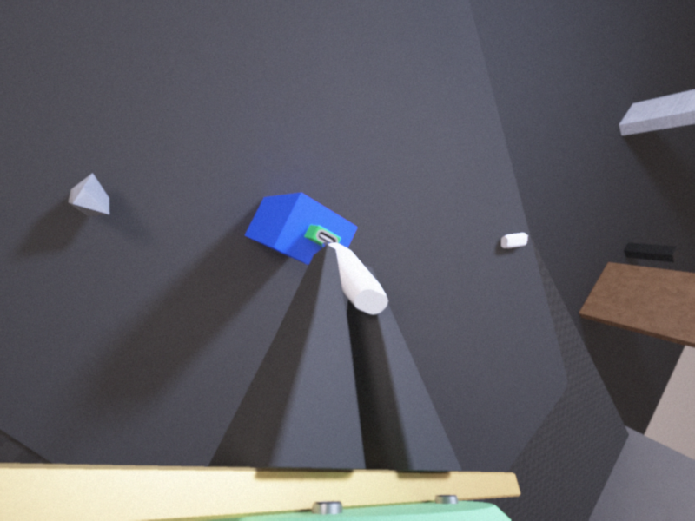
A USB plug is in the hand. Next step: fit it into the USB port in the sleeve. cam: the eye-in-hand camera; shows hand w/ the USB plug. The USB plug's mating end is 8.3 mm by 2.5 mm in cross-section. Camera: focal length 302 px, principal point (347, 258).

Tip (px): (331, 247)
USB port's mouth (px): (327, 238)
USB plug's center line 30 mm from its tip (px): (362, 288)
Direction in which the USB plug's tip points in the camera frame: [-0.36, -0.45, 0.82]
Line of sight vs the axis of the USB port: 26°
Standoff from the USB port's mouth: 0.0100 m
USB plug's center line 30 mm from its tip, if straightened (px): (374, 258)
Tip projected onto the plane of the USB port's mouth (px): (320, 244)
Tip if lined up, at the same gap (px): (338, 240)
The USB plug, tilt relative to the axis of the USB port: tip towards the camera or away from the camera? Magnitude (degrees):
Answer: Away, 2°
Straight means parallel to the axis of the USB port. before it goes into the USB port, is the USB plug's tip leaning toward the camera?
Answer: no
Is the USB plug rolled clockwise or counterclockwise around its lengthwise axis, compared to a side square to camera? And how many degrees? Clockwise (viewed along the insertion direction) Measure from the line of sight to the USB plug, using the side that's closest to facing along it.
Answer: Counterclockwise, 22°
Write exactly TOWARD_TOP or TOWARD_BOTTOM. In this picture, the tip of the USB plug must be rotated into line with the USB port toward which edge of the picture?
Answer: TOWARD_BOTTOM
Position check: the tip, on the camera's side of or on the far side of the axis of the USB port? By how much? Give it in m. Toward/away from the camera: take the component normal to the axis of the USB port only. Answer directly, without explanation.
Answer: Camera's side, 0.0023 m
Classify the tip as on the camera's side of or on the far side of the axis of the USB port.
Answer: Camera's side
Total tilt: 19°
